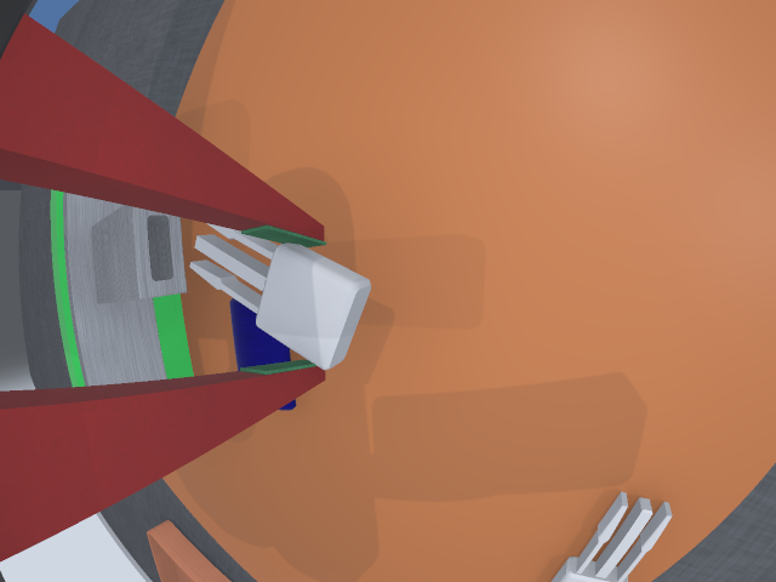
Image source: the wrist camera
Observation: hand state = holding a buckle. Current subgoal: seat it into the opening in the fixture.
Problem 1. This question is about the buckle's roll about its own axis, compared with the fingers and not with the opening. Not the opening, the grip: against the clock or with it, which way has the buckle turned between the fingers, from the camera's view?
against

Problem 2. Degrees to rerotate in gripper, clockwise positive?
+14°

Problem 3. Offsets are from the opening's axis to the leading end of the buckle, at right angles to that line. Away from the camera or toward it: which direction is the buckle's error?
Away from the camera.

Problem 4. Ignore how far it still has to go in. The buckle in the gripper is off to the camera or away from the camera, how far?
Away from the camera, 6.8 mm.

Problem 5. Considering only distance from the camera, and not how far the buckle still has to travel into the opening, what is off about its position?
It is too far from the camera

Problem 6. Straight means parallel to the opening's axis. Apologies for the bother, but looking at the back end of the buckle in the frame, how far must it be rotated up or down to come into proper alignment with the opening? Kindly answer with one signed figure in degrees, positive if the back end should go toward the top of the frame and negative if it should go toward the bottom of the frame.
+30°

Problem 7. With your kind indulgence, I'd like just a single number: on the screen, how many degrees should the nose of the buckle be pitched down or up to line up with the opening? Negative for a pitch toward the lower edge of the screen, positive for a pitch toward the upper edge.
-30°
